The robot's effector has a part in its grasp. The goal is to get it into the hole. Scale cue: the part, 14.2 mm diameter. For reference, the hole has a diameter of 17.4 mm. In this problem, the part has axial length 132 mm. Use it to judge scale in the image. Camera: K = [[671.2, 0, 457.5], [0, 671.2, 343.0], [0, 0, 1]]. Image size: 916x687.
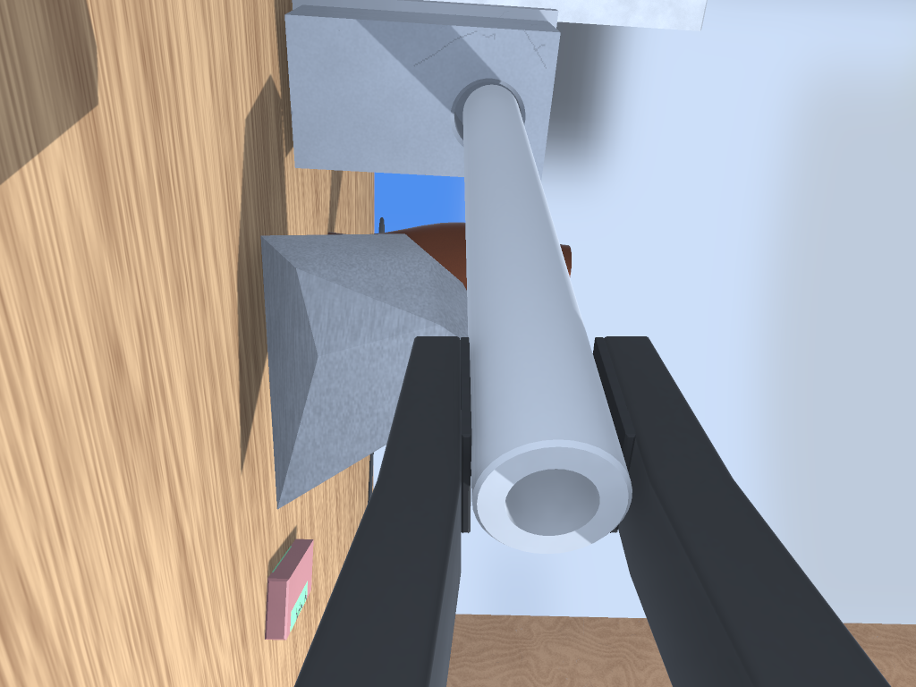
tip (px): (490, 114)
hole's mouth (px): (487, 118)
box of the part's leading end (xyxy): [463, 84, 518, 141]
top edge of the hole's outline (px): (488, 82)
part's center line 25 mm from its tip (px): (495, 143)
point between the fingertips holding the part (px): (528, 383)
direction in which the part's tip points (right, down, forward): [0.00, -0.55, 0.84]
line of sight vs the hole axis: 14°
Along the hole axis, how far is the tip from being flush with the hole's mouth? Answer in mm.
Can't tell exactly from nearly end-on: roughly 0 to 16 mm. A side view would help.
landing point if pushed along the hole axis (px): (490, 111)
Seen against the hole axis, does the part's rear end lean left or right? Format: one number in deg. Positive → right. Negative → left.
-1
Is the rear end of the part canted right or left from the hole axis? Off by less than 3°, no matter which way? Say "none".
none
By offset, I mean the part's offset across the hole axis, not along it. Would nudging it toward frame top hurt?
Yes
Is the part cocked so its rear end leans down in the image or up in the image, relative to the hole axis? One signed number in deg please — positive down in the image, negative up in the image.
1
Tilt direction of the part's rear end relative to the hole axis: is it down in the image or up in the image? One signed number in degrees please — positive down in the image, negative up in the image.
1
